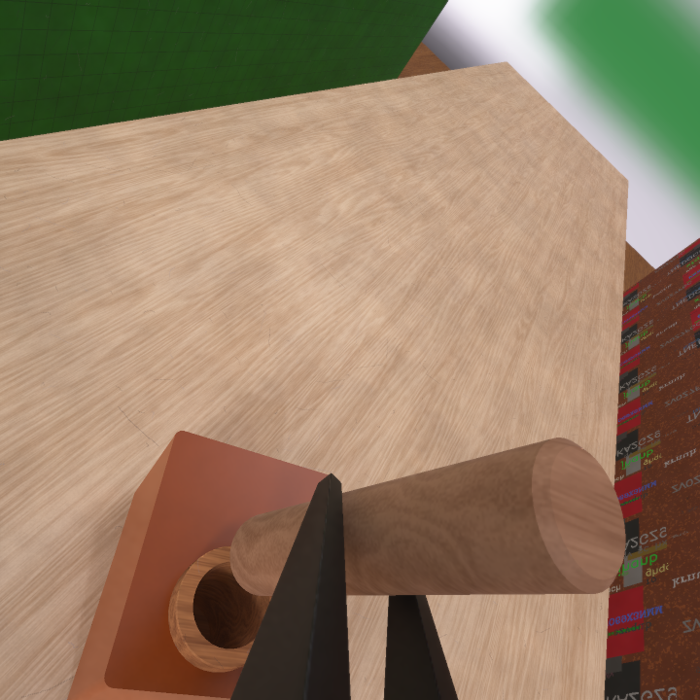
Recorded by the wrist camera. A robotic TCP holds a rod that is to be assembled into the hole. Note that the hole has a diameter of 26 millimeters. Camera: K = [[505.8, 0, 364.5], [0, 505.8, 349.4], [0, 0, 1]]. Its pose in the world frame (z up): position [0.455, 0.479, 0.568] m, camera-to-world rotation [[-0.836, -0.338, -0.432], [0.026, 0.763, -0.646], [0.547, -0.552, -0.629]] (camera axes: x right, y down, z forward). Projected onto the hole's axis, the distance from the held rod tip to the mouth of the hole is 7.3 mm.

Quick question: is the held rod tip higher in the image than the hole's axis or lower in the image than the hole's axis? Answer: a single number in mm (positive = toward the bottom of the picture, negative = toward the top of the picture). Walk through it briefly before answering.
Leading end at [263, 553], hole at [233, 603]
Gap along the axis ≈ 7.3 mm
Pushed straight in, it lands at [254, 560]
Its miss has a component of 46.1 px toward the top of the picture
Scale that way ≈ 3.17 px/mm
Offset = 46.1 / 3.17 = 14.5 mm
Answer: -14.5

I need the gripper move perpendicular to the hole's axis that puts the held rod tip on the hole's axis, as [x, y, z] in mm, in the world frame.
[5.7, 14.4, 0.0]

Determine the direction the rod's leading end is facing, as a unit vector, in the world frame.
[0.08, -0.21, -0.97]

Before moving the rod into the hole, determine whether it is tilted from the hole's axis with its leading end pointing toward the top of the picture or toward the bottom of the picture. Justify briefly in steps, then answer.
Leading end at [263, 553]
50 mm back along its center line: [349, 542]
If it were straight, that would be at [339, 499]
The difference has a component of 37.1 px toward the bottom of the picture
At about 3.58 px/mm, that's 37.1 / 3.58 = 10.4 mm
Its back end leans asin(10.4 / 50) = 12° that way, so its leading end points toward the top of the picture
Answer: up

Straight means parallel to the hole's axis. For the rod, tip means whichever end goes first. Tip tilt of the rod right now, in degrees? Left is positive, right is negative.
+5°

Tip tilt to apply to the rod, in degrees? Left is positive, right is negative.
-5°

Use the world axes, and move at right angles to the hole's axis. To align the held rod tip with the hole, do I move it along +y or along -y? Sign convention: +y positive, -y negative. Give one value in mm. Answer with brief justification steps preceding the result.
Move right ≈ -5.2 mm, along [-1.00, 0.03, 0.00]
Move toward the bottom of the picture ≈ 14.6 mm, along [0.03, 1.00, 0.00]
y: -5.2 × 0.03 + 14.6 × 1.0 = 14.4 mm
Answer: 14.4

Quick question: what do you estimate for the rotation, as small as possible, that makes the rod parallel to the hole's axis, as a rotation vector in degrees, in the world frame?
[12, 5, 0]

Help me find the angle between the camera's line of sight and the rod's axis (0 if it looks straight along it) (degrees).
27°

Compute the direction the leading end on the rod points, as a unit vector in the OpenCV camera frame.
[-0.61, 0.35, 0.71]
